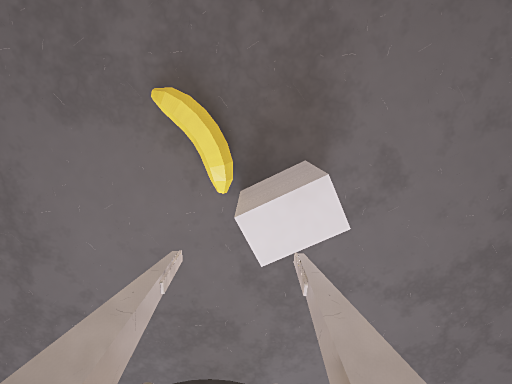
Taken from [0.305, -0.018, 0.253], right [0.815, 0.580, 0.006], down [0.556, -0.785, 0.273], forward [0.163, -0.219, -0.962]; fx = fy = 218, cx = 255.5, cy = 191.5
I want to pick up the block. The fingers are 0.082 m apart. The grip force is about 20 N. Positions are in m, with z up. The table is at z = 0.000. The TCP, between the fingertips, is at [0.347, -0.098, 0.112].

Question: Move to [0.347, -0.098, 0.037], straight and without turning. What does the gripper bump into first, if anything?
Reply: The block

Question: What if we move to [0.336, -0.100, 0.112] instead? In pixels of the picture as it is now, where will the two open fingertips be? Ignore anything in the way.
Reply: [168, 249] and [281, 251]

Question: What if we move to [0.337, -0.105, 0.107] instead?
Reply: [168, 252] and [277, 254]
